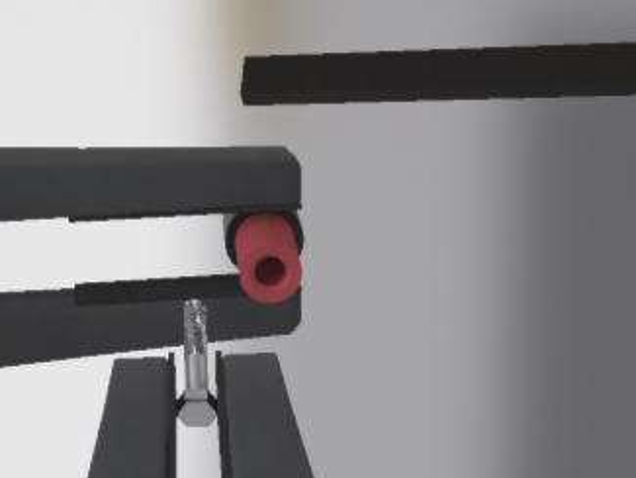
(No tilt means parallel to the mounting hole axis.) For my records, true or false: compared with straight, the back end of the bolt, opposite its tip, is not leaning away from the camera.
False
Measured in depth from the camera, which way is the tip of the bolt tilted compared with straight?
Toward the camera
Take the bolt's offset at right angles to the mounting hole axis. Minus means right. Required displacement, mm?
-10.6 mm
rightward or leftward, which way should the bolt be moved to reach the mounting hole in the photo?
rightward
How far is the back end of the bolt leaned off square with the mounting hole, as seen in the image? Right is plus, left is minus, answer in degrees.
-2°
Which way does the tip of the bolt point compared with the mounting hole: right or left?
Right
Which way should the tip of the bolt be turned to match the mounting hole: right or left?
Left
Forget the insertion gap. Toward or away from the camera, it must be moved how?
Toward the camera
